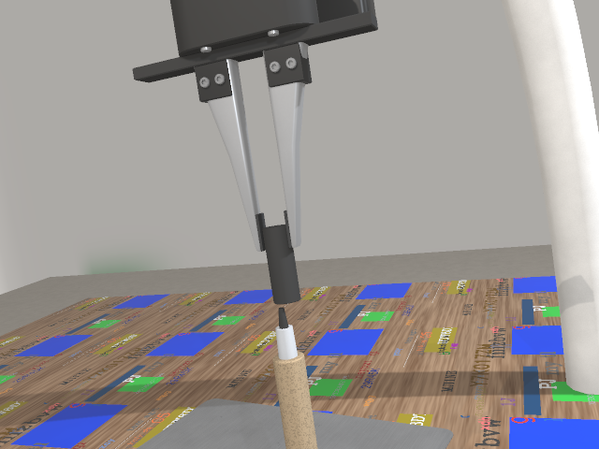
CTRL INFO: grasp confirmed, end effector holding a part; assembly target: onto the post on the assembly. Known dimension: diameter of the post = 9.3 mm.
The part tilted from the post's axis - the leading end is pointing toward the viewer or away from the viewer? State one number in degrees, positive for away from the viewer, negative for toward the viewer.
-4
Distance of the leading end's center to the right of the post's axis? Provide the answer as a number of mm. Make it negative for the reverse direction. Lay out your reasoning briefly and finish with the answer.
Leading end at (287, 301), post at (281, 308)
Gap along the axis ≈ 1.9 mm
Pushed straight on, it lands at (287, 304)
Its miss has a component of 7.2 px to the right
Scale that way ≈ 2.07 px/mm
Offset = 7.2 / 2.07 = 3.5 mm
Final answer: 3.5
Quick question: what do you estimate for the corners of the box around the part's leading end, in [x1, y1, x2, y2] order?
[273, 297, 300, 304]
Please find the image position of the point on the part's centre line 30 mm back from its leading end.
(278, 240)
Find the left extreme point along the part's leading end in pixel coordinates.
(273, 303)
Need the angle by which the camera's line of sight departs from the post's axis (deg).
75°
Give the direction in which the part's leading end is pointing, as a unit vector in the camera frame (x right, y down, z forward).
[0.15, 0.99, 0.08]
